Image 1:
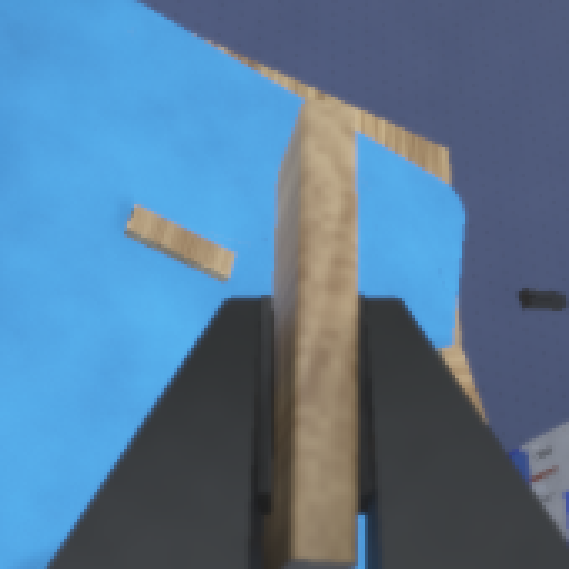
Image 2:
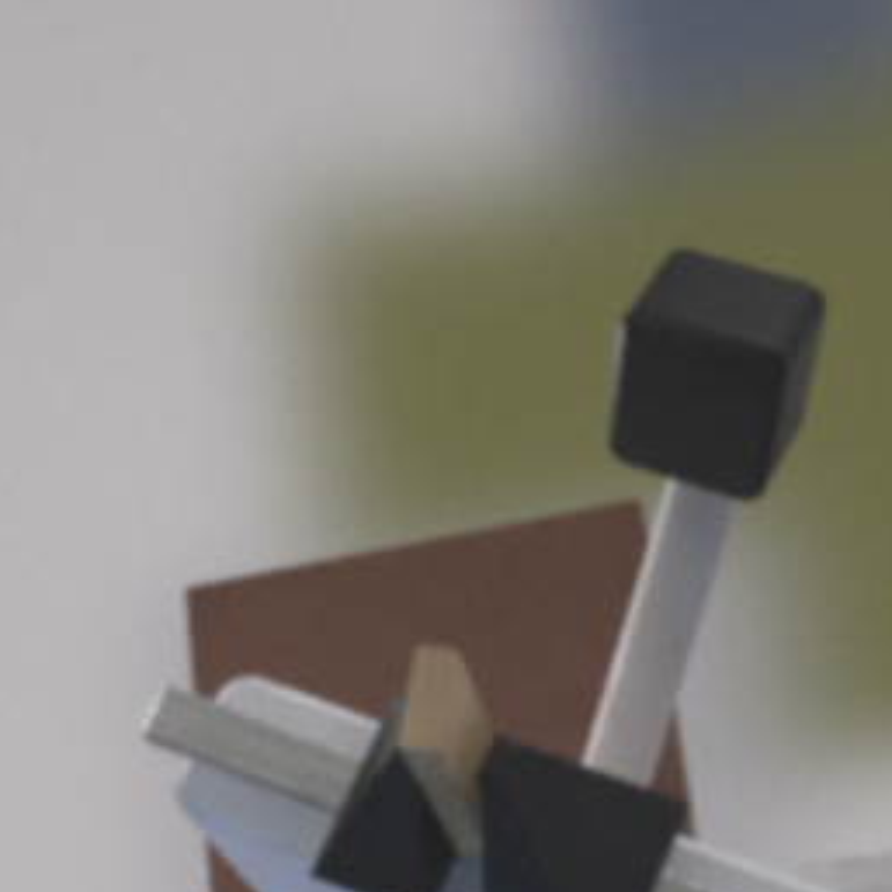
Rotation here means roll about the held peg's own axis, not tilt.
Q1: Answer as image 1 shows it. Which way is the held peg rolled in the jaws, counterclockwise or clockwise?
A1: Clockwise
